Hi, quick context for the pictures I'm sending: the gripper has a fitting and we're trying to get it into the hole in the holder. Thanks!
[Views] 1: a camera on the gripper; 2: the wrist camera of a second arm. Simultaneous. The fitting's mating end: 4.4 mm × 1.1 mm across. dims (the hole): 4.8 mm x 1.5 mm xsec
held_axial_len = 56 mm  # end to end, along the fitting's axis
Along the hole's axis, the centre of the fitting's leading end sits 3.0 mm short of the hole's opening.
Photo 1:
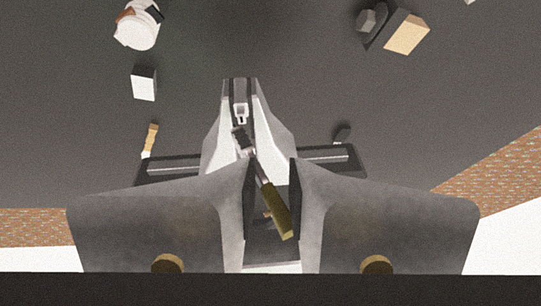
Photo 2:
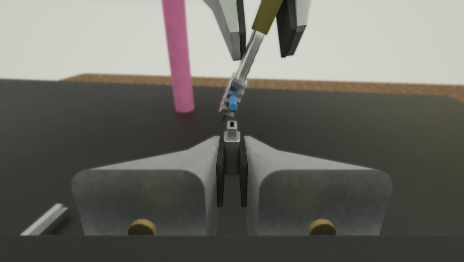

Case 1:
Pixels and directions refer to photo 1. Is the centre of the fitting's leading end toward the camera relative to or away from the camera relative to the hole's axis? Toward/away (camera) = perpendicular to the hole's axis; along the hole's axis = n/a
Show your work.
Photo 1: leading end at x=234, y=127, hole at x=241, y=119
Photo 2: leading end at x=222, y=119, hole at x=232, y=124
Let g be the gap along the axis, d the offset away from photo 1's camera, and s the offset to the right in photo 1
s ≈ -3.6 mm
In photo 1 it looks 3.5 mm out along the axis: 0.76 g + 0.65 d + 0.01 s = 3.5
In photo 2 it looks 2.1 mm out along the axis: 0.9 g - 0.42 d - 0.04 s = 2.1
Solving: g = 3.0 mm, d = 1.9 mm
Final answer: away
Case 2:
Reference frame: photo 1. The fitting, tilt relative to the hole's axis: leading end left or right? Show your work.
Leading end at x=234, y=127
50 mm back along its center line: x=283, y=219
If it were straight, that would be at x=234, y=233
The difference has a component of 49.0 px right
At about 2.68 px/mm, that's 49.0 / 2.68 = 18.3 mm
Its rear end leans asin(18.3 / 50) = 21° that way, so its leading end points left
Final answer: left
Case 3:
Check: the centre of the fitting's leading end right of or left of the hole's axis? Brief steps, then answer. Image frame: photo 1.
Leading end at x=234, y=127, hole at x=241, y=119
Gap along the axis ≈ 3.0 mm
Pushed straight in, it lands at x=234, y=122
Its miss has a component of 7.6 px left
Scale that way ≈ 2.1 px/mm
Offset = 7.6 / 2.1 = 3.6 mm
Final answer: left
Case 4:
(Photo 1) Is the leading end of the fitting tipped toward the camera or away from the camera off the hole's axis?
away
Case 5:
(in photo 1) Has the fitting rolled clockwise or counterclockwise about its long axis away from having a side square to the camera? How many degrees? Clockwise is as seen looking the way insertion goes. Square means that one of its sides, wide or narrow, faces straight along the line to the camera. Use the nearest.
Can't tell exactly from this view: probably between 36° clockwise and 3° counterclockwise. I'd look again from closer, or from another side.
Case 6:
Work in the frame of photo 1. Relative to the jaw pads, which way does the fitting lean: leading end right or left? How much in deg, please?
left, 27°
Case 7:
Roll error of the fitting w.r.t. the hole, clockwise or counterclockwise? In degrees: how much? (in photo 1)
Can't tell exactly from this view: probably between 13° clockwise and 25° counterclockwise. A closer look or another angle would help.
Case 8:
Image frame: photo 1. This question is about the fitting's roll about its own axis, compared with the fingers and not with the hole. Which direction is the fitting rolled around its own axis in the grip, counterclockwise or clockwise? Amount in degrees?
Hard to tell from this view: probably between 29° clockwise and 9° counterclockwise. I'd look again from closer, or from another side.
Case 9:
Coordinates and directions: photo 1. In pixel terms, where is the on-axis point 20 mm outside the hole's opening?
x=242, y=154
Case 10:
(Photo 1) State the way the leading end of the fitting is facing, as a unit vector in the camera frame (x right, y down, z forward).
[-0.44, -0.75, 0.49]
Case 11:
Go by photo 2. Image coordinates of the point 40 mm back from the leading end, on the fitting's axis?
x=264, y=18
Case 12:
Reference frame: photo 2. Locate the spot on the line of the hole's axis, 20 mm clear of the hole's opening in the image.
x=232, y=77
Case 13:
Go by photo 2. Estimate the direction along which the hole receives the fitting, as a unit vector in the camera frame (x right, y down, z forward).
[0.00, 0.89, 0.45]
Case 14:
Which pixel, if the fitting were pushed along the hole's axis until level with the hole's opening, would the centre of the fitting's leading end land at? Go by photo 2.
x=223, y=125
